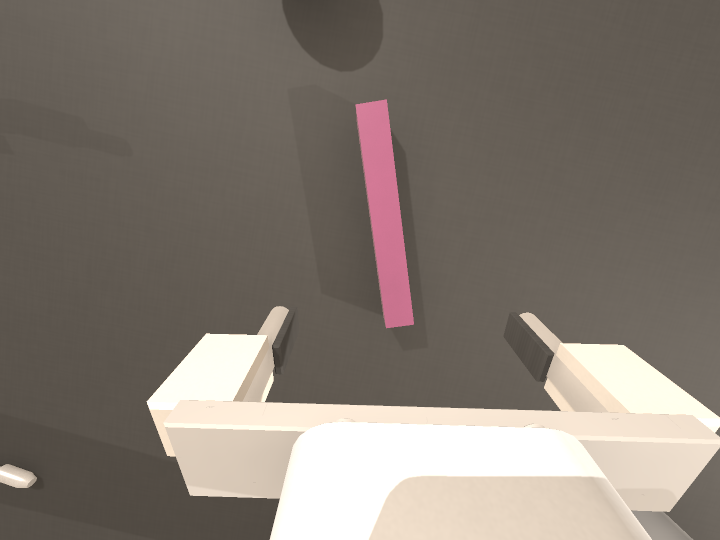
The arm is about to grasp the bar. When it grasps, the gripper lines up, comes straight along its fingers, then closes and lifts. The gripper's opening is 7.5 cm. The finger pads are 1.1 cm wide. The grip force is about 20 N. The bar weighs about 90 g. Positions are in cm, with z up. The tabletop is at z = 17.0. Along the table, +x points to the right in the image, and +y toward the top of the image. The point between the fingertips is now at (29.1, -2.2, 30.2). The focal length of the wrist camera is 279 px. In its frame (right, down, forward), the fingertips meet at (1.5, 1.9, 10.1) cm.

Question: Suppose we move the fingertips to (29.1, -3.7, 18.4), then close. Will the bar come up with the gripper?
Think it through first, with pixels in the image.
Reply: Open fingertips: (334, 289) and (429, 291)
Their height above the table: 1.4 cm
Way in: clear.
The fingers overlap it by 1.9 cm from their tips.
Width at the pads: 2.1 cm
Once gripped, the pads press on it head-on.
Weight: about 90 g
Center of mass: (384, 221)
The pads can hold that.
Answer: Yes.

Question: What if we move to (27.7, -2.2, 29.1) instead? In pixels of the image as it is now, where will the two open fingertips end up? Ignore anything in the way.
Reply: (268, 310) and (455, 314)

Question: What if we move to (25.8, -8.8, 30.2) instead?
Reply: (221, 477) and (409, 483)
